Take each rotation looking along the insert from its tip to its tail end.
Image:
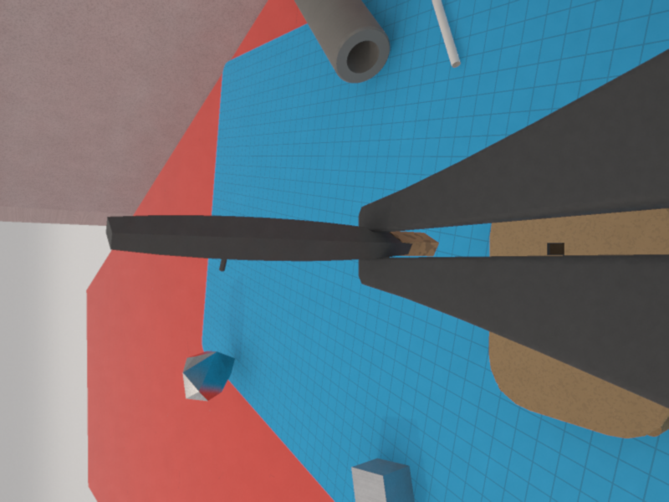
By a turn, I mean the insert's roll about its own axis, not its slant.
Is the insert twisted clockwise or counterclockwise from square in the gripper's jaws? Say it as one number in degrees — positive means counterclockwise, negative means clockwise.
30
